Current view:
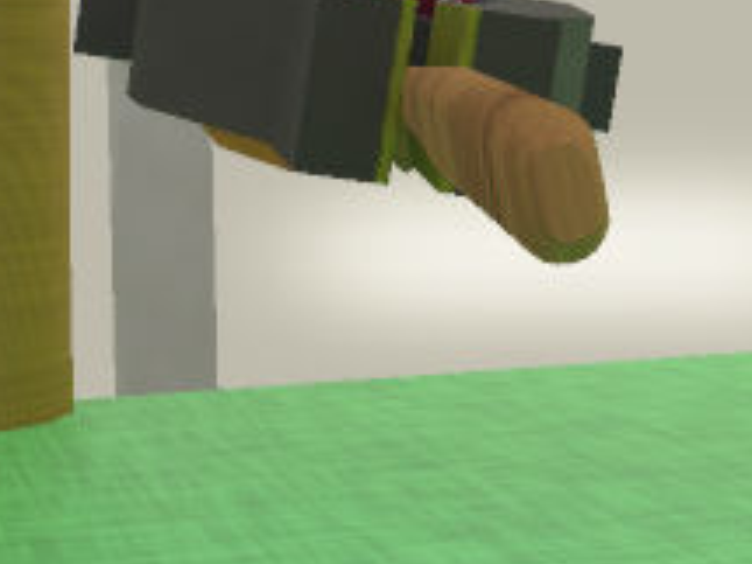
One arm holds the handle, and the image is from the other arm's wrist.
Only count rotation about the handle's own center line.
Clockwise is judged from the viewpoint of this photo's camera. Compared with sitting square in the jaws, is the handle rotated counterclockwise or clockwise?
Counterclockwise

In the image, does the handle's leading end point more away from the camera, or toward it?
Toward

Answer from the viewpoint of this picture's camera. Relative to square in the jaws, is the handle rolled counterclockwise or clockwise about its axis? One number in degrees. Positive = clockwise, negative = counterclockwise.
-21
